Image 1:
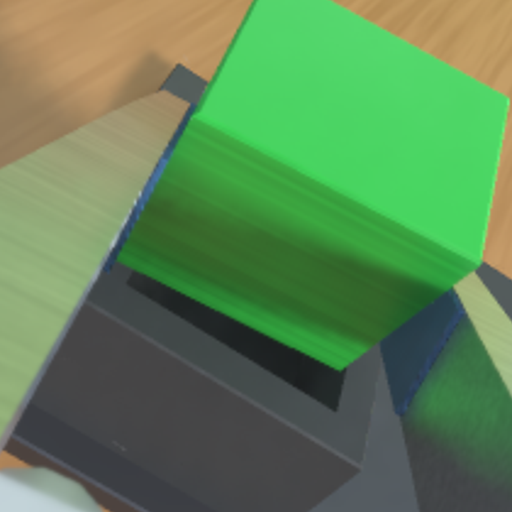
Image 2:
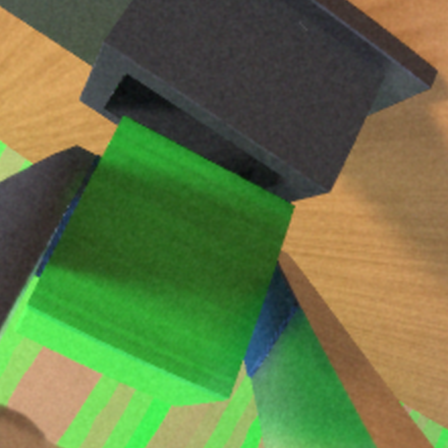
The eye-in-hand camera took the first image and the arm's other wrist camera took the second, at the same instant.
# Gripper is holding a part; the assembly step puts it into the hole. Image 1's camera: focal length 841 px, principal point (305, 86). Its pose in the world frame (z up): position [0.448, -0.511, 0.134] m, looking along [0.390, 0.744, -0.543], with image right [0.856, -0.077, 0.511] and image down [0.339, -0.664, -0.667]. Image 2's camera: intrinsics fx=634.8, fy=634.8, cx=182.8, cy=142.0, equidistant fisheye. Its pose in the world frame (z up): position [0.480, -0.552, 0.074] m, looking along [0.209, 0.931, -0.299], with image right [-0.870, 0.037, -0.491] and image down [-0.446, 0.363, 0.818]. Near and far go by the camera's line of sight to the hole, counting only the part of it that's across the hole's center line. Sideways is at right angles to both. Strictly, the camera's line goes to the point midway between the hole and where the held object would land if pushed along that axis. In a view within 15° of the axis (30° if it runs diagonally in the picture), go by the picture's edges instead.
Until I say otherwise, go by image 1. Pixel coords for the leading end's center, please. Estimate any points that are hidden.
(258, 242)
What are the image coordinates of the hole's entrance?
(257, 283)
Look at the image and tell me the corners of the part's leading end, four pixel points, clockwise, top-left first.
(188, 129), (376, 226), (336, 367), (120, 260)
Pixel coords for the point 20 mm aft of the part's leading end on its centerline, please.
(306, 181)
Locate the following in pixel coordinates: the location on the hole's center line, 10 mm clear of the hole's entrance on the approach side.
(288, 249)
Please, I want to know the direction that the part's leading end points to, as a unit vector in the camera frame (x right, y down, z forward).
[-0.38, 0.56, 0.74]
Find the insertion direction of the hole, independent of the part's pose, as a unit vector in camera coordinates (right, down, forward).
[-0.51, 0.67, 0.54]
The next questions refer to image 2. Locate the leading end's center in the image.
(188, 185)
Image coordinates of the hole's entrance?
(189, 141)
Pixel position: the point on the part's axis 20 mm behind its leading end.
(151, 270)
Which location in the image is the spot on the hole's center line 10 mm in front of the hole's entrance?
(165, 182)
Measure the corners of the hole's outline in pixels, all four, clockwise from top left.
(125, 72), (289, 181), (239, 197), (103, 108)
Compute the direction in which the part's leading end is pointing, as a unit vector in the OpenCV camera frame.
[0.35, -0.78, 0.52]
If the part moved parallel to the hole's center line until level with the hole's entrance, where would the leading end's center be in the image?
(207, 153)
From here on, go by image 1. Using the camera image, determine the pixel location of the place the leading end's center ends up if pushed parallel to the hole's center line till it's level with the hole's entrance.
(234, 270)
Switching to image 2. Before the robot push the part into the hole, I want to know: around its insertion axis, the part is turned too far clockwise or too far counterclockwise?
Too far counterclockwise
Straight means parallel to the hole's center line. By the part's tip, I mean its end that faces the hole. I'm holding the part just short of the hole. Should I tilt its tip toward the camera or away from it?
Toward the camera.
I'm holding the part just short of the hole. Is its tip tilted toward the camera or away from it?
Away from the camera.
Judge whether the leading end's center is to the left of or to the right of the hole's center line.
right
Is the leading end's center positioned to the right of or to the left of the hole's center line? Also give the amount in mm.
4.5 mm right
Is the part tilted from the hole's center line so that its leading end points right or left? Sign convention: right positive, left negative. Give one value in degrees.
-6
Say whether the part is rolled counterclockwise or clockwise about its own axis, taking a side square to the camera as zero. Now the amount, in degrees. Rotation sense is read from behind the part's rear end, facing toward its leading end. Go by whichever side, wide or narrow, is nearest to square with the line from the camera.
9° clockwise
